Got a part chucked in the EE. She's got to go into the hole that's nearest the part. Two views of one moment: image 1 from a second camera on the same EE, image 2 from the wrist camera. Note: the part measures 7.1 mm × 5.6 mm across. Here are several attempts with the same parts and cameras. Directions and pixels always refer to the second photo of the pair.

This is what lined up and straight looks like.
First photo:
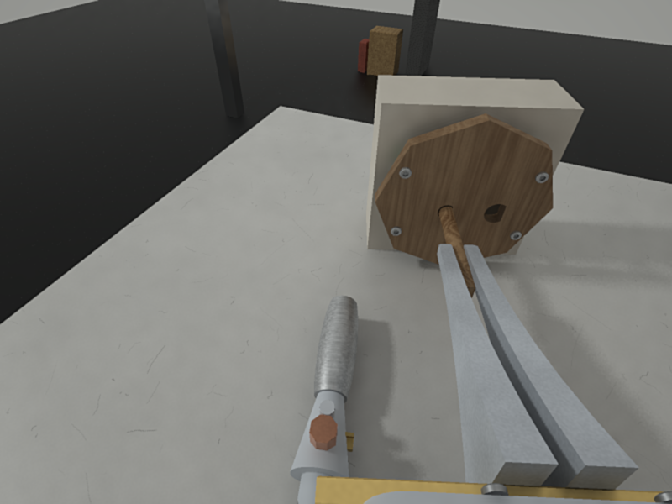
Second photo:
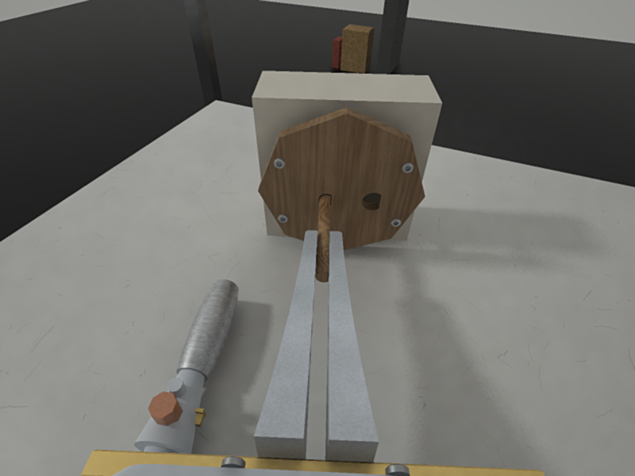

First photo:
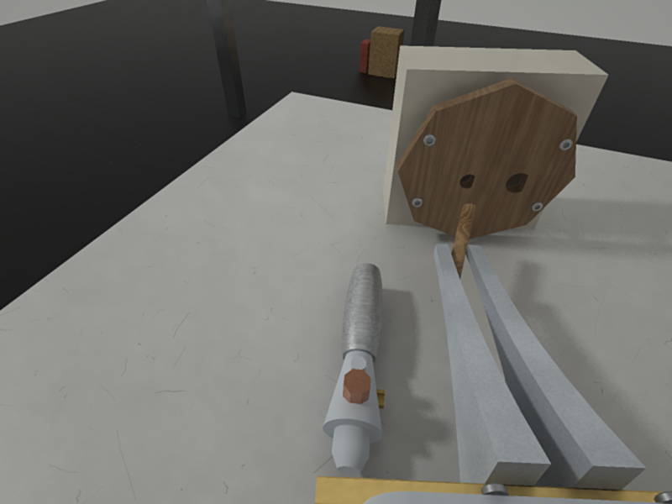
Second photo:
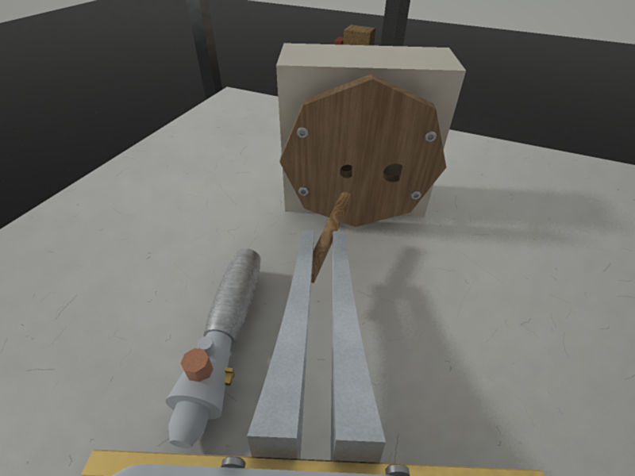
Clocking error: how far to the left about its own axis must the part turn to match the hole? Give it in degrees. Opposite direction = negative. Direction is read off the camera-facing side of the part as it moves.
0
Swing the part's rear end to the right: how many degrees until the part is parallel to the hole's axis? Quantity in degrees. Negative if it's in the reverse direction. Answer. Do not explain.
19
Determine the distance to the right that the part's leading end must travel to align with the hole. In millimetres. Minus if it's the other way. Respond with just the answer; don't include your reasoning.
0.8
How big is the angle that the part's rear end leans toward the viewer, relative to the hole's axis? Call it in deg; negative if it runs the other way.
-6
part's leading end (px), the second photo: x=346, y=197
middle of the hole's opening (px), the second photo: x=347, y=171
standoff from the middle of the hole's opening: 12.5 mm
